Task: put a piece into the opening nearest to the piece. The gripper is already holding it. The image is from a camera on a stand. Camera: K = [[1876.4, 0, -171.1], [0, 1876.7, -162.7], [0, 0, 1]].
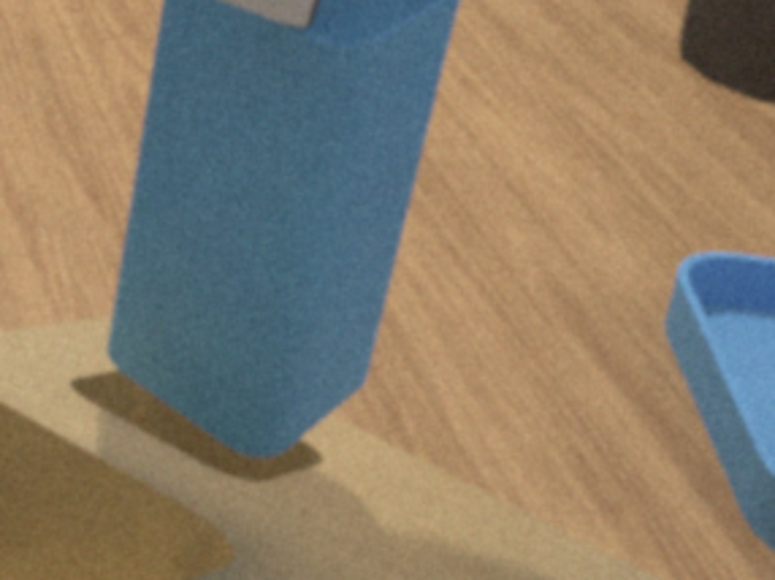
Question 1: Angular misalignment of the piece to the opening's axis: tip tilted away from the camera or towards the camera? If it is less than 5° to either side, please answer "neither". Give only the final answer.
away
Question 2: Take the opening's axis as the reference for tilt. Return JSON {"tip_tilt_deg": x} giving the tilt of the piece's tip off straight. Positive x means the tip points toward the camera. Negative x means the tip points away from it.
{"tip_tilt_deg": -26}
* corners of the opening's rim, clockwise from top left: [53, 382], [154, 363], [337, 458], [246, 487]
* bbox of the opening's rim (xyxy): [53, 363, 337, 487]
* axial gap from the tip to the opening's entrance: 15.5 mm
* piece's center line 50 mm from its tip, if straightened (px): [320, 106]
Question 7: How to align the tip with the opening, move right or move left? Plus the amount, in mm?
left, 3.4 mm
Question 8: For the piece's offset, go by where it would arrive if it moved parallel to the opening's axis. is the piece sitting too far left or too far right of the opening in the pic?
too far right
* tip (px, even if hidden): [236, 363]
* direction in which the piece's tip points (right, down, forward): [-0.06, 0.89, 0.45]
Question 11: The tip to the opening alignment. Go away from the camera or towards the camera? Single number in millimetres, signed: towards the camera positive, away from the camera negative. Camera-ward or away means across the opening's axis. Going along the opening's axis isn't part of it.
-9.6
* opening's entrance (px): [196, 420]
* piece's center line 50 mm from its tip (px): [281, 140]
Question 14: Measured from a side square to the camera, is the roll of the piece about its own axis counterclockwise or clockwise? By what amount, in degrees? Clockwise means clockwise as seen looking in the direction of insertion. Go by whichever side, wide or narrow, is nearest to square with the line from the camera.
clockwise, 28°
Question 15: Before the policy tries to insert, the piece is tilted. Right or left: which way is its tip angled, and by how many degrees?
Right, 5 degrees
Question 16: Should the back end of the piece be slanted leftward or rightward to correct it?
It should be slanted rightward.
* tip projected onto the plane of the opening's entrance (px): [210, 441]
